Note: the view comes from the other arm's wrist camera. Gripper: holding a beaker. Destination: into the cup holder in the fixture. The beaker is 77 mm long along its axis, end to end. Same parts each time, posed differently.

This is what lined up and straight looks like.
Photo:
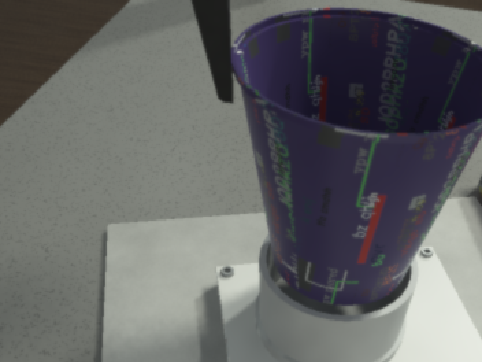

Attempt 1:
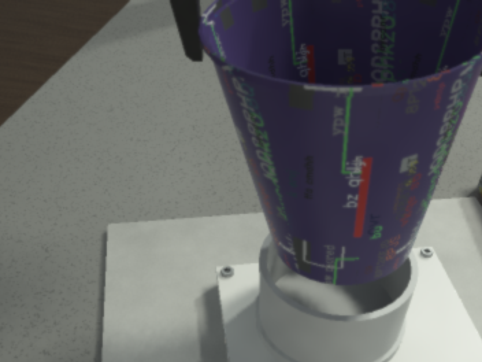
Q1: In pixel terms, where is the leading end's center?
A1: [343, 234]

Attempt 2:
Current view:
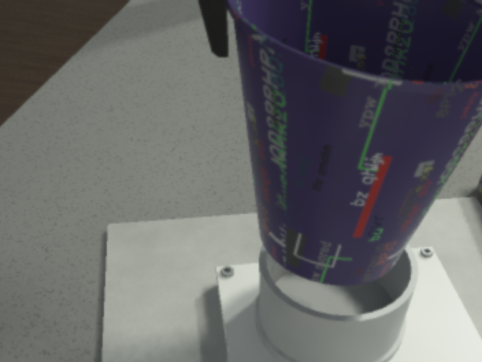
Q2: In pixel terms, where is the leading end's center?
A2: [330, 233]

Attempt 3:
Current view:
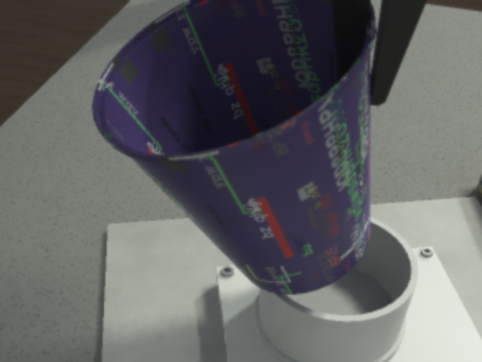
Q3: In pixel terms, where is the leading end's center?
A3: [302, 238]

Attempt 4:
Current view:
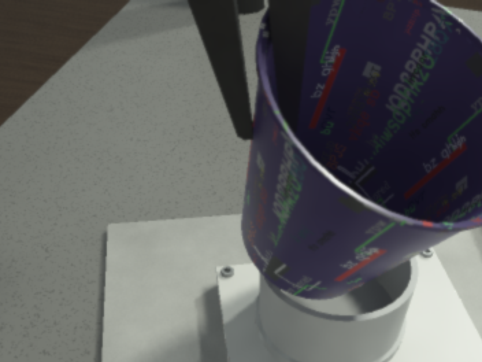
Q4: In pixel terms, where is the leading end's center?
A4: [309, 236]
